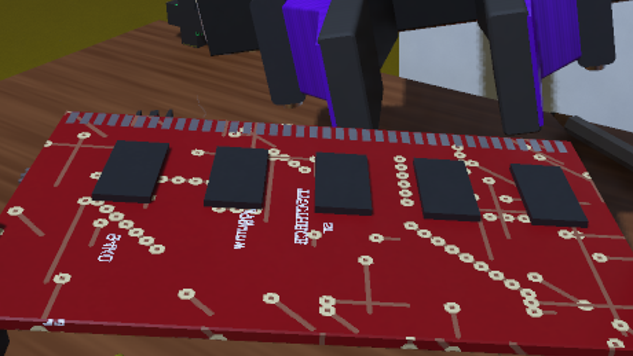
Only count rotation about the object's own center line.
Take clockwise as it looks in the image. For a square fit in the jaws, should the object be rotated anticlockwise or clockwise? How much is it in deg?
Anticlockwise, 6 degrees
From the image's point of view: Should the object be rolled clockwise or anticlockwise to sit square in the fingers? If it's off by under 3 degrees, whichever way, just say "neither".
Anticlockwise
